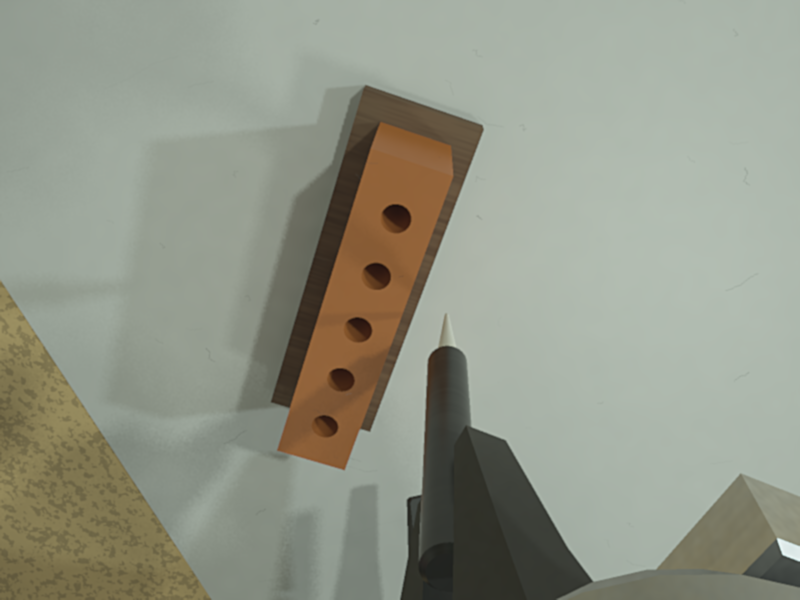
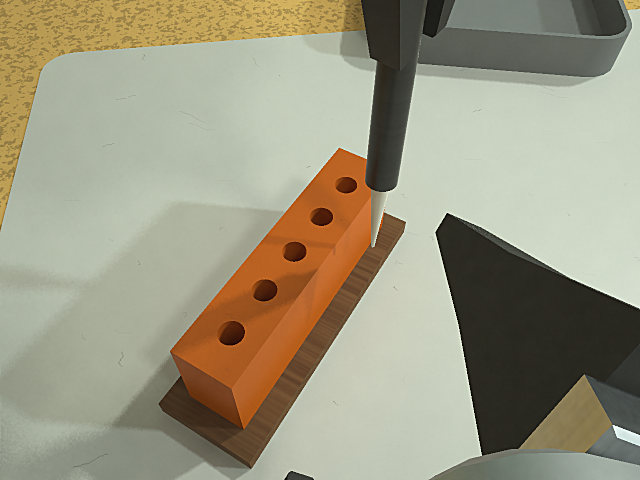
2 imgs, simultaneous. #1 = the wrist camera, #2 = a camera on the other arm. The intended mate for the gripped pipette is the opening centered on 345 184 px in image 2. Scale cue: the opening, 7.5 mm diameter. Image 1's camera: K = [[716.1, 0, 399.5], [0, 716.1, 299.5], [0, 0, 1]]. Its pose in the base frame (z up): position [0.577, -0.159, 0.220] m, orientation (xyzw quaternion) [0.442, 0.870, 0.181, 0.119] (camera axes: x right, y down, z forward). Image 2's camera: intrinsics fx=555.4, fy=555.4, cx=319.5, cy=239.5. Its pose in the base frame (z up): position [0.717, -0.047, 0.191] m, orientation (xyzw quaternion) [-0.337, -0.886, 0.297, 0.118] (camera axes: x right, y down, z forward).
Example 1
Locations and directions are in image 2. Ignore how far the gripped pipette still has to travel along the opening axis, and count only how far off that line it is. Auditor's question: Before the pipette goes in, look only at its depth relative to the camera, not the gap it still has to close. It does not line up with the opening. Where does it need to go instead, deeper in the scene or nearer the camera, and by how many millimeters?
Deeper in the scene, 26 mm

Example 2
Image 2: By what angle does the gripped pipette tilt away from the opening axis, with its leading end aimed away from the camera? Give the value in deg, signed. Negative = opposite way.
-3

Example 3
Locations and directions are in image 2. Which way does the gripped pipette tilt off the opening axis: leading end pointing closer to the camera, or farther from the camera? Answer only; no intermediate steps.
Closer
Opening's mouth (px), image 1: [396, 218]
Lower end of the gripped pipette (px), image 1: [446, 315]
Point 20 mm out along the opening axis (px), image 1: [391, 248]
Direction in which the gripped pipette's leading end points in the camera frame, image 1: [0.06, -0.37, 0.93]
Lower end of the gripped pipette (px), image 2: [372, 245]
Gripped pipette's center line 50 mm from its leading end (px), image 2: [391, 106]
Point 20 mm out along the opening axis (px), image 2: [349, 139]
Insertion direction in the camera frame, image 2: [-0.01, 0.61, 0.80]
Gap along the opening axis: 2 mm
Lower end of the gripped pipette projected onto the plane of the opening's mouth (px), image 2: [372, 250]
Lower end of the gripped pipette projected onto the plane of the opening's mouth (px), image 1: [446, 311]
